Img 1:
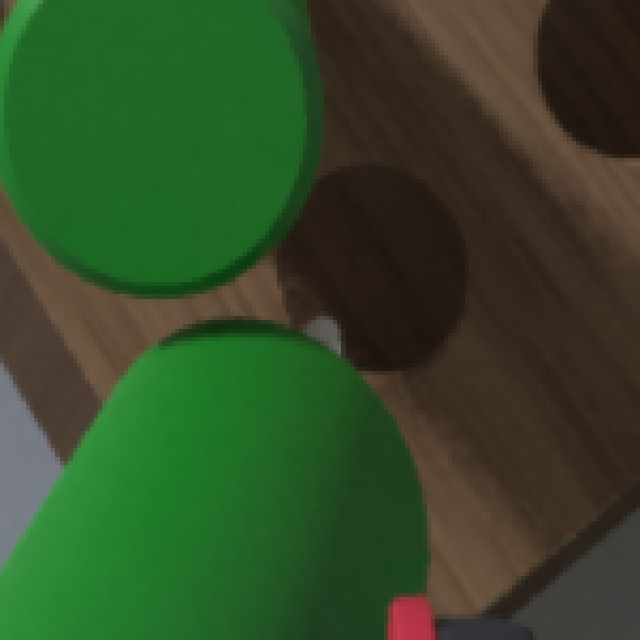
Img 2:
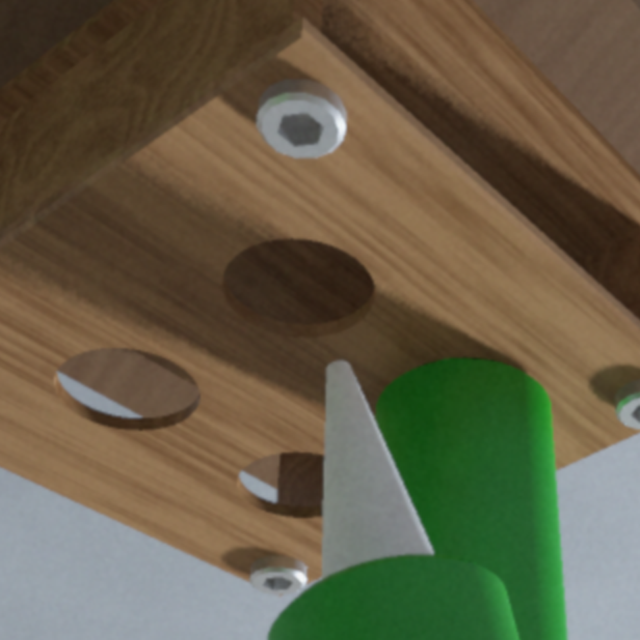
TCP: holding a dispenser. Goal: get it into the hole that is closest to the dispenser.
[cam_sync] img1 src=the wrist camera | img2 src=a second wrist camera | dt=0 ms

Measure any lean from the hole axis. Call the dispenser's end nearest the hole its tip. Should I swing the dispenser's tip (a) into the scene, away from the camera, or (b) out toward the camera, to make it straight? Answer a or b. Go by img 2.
b

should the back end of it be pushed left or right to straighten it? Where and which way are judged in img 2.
left

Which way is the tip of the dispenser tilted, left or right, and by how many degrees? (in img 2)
Left, 11 degrees

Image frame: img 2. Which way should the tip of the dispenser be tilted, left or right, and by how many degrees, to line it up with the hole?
Right, 11 degrees

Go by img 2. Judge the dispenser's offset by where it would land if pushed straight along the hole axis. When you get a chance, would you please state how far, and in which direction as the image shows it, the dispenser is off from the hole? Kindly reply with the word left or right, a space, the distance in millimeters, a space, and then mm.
right 4 mm

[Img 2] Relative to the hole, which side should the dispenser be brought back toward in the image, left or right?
Left

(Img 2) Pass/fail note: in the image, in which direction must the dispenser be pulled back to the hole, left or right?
Left

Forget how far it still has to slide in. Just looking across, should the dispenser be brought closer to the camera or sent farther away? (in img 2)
farther away

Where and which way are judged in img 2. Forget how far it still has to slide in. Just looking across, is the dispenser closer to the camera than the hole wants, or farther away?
closer

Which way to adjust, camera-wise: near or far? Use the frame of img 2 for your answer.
Far.
